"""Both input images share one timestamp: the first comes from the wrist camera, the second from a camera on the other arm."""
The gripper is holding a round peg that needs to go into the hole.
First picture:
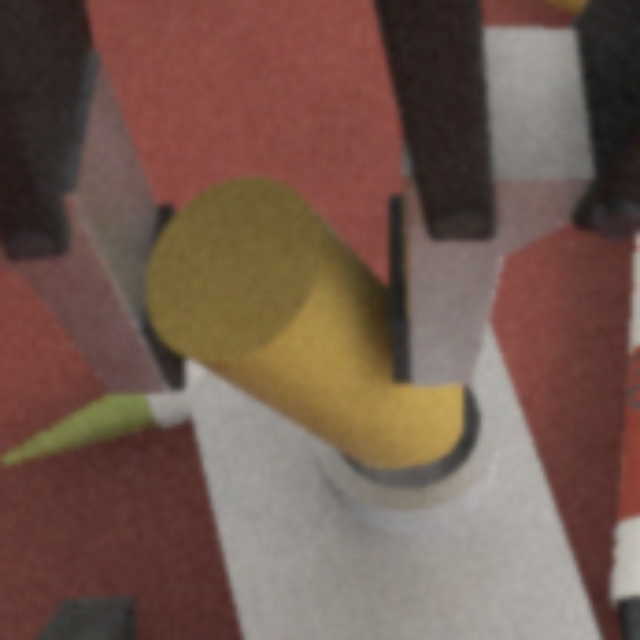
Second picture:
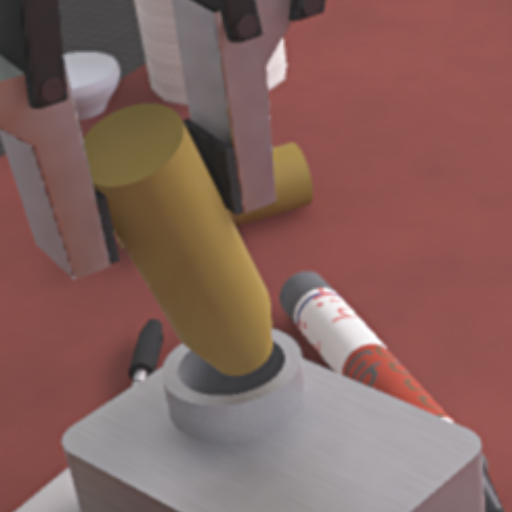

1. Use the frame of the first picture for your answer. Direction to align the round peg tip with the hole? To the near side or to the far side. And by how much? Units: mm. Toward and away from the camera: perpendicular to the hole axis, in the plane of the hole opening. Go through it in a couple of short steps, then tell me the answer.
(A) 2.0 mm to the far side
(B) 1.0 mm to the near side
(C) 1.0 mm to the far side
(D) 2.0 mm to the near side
The first picture: lower end at (420, 420), hole at (406, 420)
The second picture: lower end at (242, 350), hole at (231, 364)
Let g be the gap along the axis, d the offset away from the first picture's camera, and s the offset to the right in the first picture
s ≈ 2.4 mm
In the first picture it looks -0.2 mm out along the axis: 0.42 g + 0.91 d - 0.01 s = -0.2
In the second picture it looks 2.8 mm out along the axis: 0.83 g + 0.5 d + 0.23 s = 2.8
Solving: g = 3.9 mm, d = -2.0 mm
Answer: A
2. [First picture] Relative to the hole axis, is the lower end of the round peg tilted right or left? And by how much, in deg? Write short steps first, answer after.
Lower end at (420, 420)
50 mm back along its center line: (295, 319)
If it were straight, that would be at (417, 254)
The difference has a component of 123.7 px left
At about 7.92 px/mm, that's 123.7 / 7.92 = 15.6 mm
Its rear end leans asin(15.6 / 50) = 18° that way, so its lower end points right
Answer: Right, 18 degrees
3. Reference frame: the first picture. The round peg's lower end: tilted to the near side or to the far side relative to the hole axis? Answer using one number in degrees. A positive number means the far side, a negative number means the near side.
9
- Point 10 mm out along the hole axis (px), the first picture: (405, 394)
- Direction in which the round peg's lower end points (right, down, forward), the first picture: [0.31, 0.21, 0.93]
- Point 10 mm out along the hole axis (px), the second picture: (225, 328)
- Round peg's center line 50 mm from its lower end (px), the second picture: (163, 205)
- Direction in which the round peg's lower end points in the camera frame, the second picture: [0.24, 0.58, 0.78]
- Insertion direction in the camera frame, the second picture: [0.08, 0.81, 0.58]
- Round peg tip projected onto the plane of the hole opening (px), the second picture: (244, 363)
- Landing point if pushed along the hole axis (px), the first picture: (420, 430)
